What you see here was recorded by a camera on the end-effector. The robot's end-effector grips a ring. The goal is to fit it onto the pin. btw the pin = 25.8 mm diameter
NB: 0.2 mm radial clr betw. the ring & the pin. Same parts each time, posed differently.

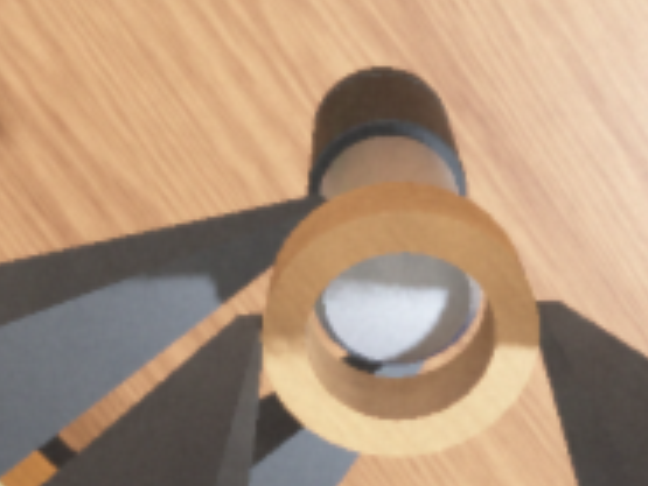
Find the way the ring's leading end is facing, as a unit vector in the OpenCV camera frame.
[-0.04, -0.25, 0.97]

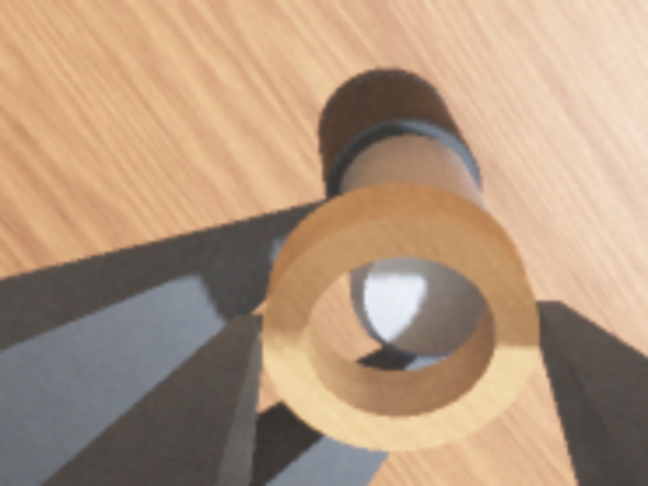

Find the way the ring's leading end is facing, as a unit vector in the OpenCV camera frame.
[-0.03, -0.32, 0.95]

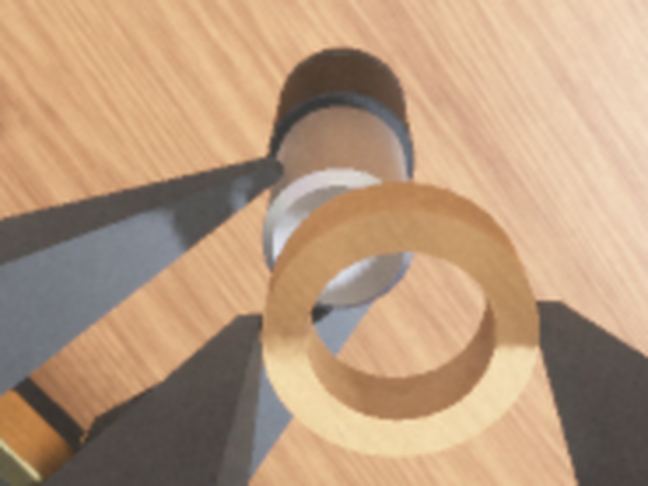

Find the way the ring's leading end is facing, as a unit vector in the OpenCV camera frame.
[-0.04, -0.25, 0.97]

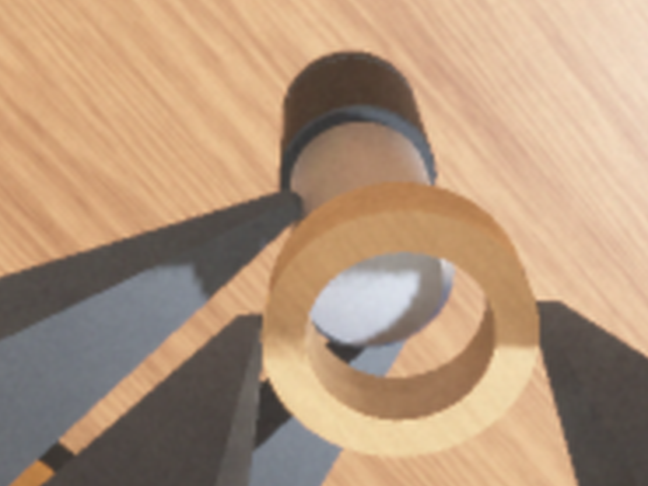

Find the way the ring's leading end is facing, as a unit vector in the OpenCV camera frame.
[-0.04, -0.25, 0.97]

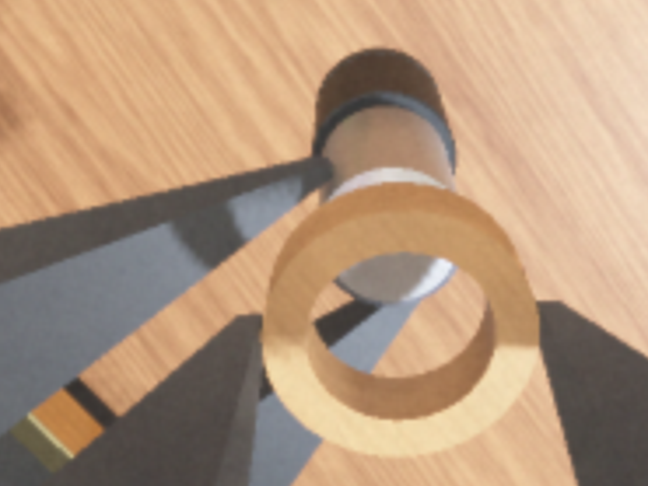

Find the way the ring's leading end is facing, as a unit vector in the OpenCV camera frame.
[-0.04, -0.25, 0.97]

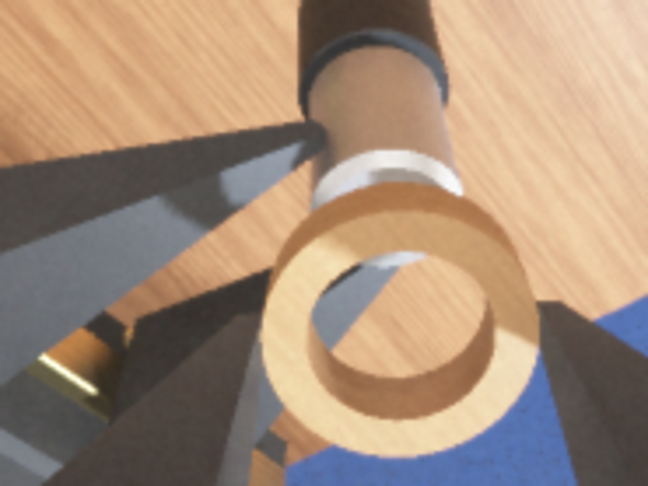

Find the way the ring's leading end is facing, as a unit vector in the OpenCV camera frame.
[-0.04, -0.25, 0.97]

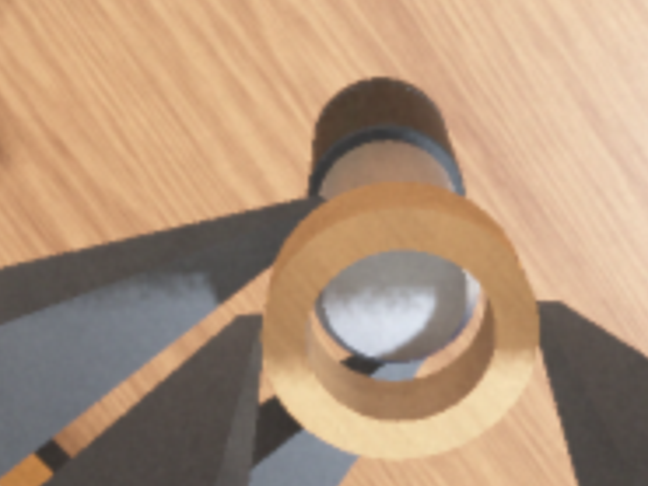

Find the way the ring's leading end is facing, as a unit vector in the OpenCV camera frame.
[-0.04, -0.22, 0.98]

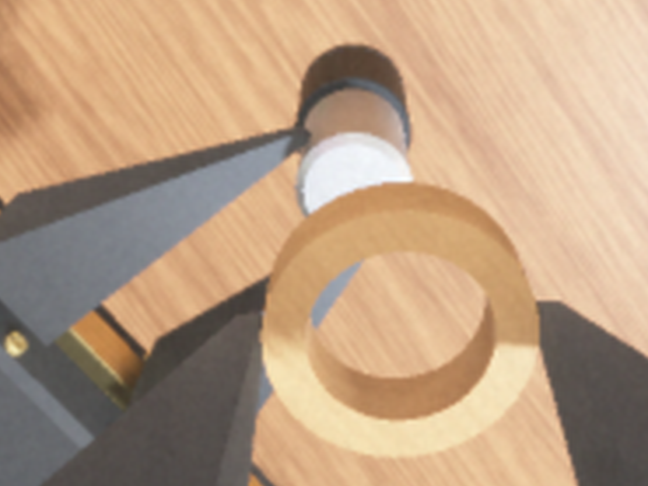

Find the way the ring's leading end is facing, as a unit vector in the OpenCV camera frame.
[-0.05, -0.25, 0.97]
